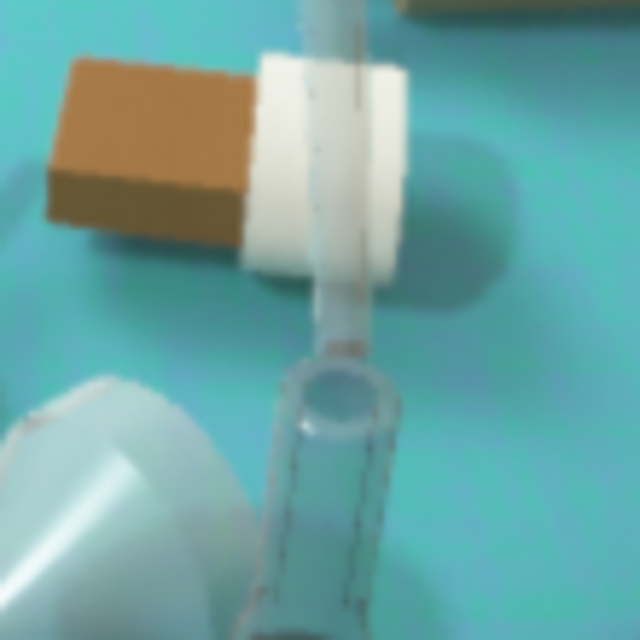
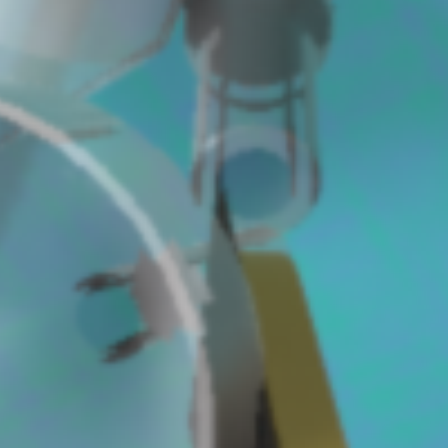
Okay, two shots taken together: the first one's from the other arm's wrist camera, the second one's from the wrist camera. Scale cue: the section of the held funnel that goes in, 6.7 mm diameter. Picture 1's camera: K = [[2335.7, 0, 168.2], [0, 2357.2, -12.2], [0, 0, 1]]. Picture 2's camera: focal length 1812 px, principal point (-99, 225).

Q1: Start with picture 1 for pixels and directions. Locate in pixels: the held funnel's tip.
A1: (344, 352)

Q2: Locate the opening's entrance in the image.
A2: (340, 395)

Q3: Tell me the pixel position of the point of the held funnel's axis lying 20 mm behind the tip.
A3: (338, 149)

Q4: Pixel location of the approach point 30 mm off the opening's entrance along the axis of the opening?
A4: (375, 151)

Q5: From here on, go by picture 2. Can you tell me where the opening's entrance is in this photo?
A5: (255, 184)

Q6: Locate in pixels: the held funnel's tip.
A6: (262, 254)

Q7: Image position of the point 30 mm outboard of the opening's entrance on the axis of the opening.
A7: (252, 349)

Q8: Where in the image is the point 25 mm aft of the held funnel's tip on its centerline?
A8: (174, 290)

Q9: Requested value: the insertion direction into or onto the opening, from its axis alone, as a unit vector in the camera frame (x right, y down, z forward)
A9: [0.18, -0.47, 0.86]

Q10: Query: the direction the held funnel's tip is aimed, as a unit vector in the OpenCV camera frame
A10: [0.46, -0.10, 0.88]

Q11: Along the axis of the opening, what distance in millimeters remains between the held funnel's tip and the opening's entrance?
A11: 8.2 mm

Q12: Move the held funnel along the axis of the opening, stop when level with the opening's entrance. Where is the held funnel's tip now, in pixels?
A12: (262, 213)

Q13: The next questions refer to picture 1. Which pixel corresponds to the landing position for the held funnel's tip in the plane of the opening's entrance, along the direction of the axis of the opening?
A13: (335, 416)

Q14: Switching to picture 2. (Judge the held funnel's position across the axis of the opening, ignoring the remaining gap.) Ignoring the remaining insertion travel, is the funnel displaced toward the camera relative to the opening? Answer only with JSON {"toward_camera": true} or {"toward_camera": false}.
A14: {"toward_camera": false}

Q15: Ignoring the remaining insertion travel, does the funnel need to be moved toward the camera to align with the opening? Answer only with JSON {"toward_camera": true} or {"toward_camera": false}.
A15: {"toward_camera": true}

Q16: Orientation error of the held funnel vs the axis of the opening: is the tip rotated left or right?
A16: right

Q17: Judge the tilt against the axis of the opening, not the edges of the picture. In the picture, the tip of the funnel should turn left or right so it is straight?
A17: left

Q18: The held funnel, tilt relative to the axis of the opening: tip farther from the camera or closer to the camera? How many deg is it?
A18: 22.0° farther

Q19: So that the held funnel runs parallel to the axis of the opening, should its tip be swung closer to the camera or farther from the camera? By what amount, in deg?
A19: 22.0° closer

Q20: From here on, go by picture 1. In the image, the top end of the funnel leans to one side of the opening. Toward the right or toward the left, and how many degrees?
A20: Toward the left, 9.8°
